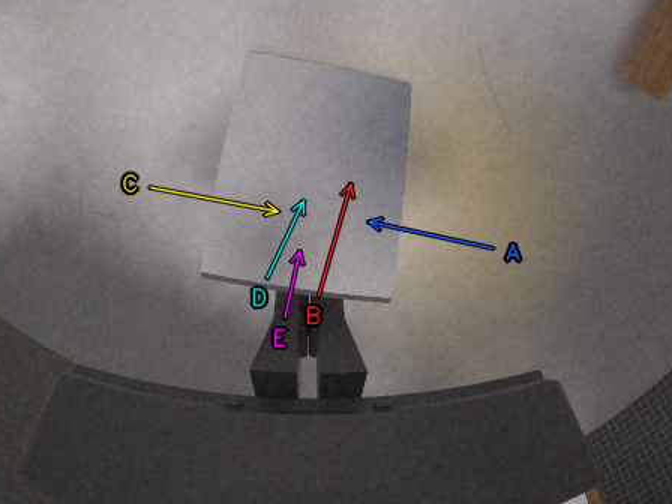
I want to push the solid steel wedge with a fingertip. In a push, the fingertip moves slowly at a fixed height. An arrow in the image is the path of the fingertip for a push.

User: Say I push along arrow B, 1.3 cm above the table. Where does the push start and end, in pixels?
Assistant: From (318, 296) to (350, 184)

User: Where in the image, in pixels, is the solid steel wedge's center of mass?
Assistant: (310, 182)

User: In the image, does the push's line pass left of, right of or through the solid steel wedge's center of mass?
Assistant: Right of it

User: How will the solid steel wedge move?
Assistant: It slides, and turns counterclockwise by about 30° (seen from above).
